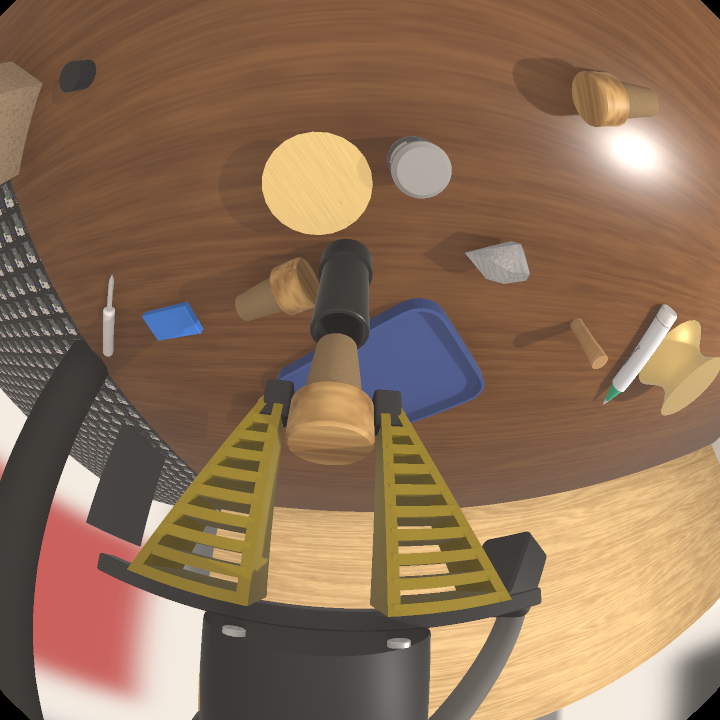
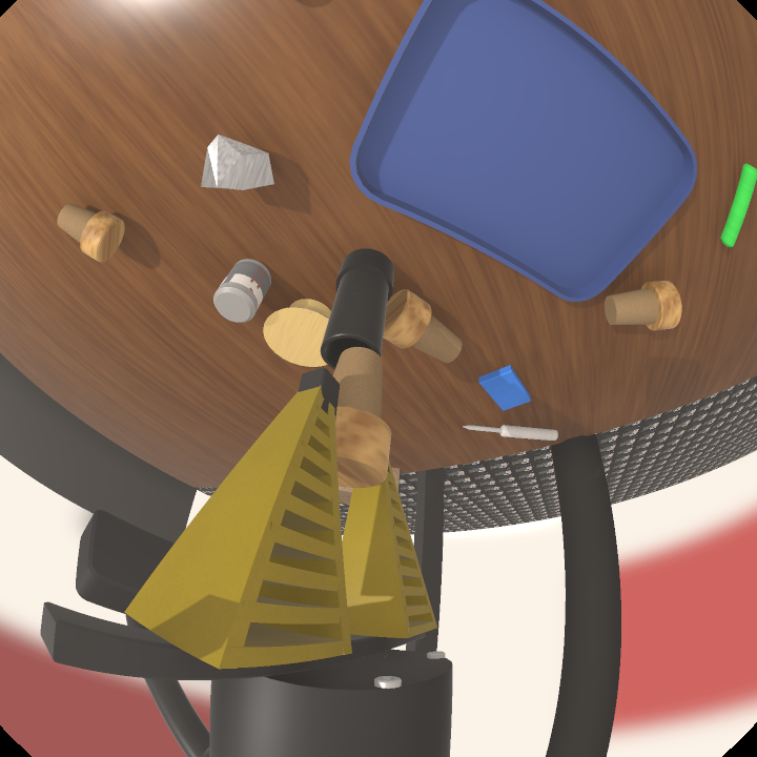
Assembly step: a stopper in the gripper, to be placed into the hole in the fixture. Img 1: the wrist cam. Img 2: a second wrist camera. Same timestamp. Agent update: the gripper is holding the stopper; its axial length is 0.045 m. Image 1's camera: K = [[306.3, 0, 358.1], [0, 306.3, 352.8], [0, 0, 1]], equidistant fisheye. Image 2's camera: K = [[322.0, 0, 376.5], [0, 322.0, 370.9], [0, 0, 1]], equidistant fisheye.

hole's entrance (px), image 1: [339, 332]
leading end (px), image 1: [336, 348]
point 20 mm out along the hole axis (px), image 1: [336, 370]
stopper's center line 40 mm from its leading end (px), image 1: [330, 434]
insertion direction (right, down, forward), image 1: [0.02, -0.71, 0.70]
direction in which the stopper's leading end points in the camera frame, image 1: [0.01, -0.70, 0.71]
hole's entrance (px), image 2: [350, 356]
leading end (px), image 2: [361, 361]
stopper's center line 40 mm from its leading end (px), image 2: [342, 458]
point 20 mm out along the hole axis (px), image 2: [342, 398]
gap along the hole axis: 3.9 mm
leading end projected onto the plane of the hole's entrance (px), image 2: [362, 354]
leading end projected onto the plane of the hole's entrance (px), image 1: [337, 341]
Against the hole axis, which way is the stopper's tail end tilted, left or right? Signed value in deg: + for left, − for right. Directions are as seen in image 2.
1
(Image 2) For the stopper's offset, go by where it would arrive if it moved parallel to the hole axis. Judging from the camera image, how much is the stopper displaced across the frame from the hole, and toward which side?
4.6 mm toward the right
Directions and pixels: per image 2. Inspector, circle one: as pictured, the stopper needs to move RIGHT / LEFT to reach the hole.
Left
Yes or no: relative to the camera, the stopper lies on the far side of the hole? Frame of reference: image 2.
No
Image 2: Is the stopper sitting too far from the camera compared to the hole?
No
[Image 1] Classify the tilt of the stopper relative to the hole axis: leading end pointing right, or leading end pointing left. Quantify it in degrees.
0°
